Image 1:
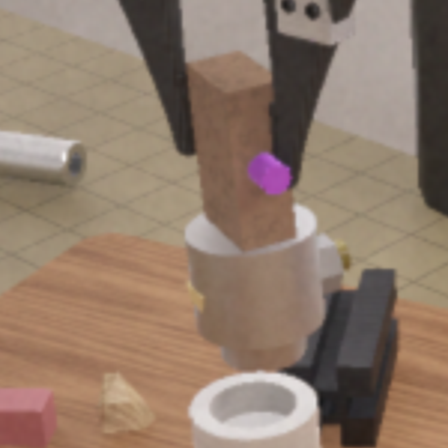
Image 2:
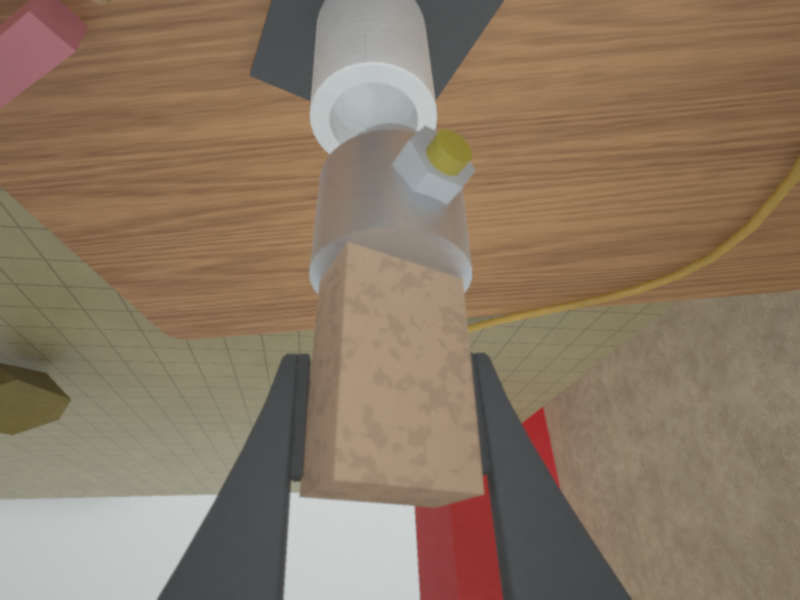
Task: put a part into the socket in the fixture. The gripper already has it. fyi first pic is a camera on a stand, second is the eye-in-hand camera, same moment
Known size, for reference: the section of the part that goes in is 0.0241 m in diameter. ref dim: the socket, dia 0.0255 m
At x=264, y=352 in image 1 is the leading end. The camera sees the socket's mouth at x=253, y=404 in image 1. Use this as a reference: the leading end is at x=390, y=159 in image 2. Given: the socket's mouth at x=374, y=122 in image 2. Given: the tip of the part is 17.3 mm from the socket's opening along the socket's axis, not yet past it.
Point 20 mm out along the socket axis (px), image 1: x=247, y=343
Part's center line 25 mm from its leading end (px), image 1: x=255, y=273
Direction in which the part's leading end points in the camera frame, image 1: [0.08, 0.89, 0.45]
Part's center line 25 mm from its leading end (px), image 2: x=390, y=232
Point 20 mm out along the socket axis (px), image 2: x=375, y=172
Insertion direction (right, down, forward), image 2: [-0.05, -0.86, 0.51]
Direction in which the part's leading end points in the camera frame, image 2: [-0.01, -0.85, 0.53]
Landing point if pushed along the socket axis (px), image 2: x=388, y=116
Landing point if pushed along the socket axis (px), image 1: x=268, y=405

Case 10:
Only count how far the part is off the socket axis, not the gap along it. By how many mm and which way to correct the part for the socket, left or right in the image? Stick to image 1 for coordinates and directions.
4 mm left

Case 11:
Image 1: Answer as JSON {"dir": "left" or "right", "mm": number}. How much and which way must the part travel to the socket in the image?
{"dir": "left", "mm": 4}

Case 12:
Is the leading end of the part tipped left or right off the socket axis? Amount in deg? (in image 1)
Right, 1 deg

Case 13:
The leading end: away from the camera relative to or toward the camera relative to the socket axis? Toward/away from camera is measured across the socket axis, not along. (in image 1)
Toward

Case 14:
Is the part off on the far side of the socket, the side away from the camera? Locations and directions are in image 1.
No

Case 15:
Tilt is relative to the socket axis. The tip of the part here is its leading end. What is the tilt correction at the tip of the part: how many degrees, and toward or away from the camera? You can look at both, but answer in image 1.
2° away from the camera

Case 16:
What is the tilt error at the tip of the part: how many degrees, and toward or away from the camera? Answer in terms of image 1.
2° toward the camera

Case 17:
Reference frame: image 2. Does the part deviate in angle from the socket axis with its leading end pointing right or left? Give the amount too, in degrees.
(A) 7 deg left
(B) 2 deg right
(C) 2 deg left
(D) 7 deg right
B

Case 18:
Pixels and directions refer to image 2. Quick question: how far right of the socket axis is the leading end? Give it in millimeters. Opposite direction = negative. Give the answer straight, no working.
4
